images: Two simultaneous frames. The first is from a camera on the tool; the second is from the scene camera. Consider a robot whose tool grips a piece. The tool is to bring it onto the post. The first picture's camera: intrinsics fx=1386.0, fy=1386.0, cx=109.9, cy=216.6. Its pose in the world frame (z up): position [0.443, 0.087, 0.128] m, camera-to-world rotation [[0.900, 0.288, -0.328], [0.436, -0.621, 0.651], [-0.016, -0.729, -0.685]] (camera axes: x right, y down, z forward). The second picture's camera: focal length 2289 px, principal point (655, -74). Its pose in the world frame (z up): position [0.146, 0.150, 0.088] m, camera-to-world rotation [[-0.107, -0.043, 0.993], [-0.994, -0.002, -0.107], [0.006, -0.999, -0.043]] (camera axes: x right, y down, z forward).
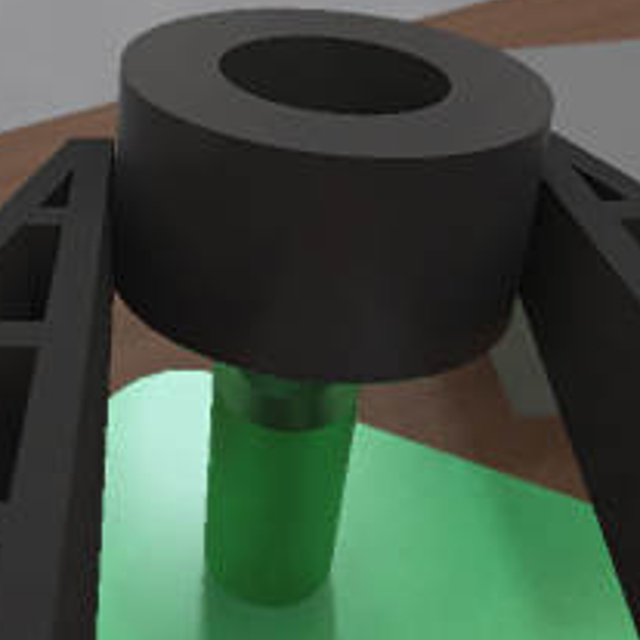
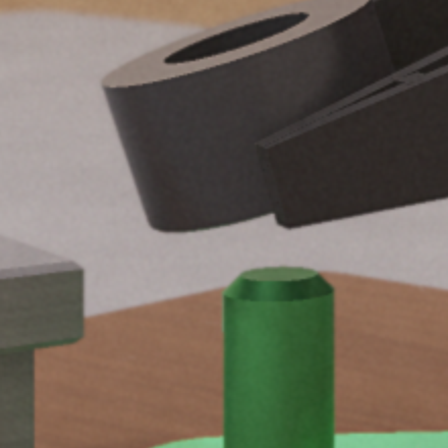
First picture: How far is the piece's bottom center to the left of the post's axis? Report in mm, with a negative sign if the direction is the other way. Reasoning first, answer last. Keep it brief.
Bottom at (308, 278), post at (288, 359)
Gap along the axis ≈ 11.1 mm
Pushed straight on, it lands at (297, 366)
Its miss has a component of 10.0 px to the right
Scale that way ≈ 11.41 px/mm
Offset = 10.0 / 11.41 = 0.9 mm
=> -0.9
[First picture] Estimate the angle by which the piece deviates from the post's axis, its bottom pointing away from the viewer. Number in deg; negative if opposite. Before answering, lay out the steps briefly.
If it were straight, the piece would be seen about 45° from end-on
It's seen about 63° from end-on
Its back end leans 63 - 45 = 18° away from the viewer, so its bottom points toward the viewer
=> -18
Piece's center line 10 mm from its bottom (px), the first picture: (321, 168)
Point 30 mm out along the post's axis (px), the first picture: (317, 92)
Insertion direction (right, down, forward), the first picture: [0.02, 0.73, 0.68]
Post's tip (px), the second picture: (278, 273)
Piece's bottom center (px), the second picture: (283, 179)
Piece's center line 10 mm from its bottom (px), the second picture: (257, 101)
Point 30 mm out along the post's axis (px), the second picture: (278, 23)
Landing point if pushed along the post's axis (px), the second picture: (283, 271)
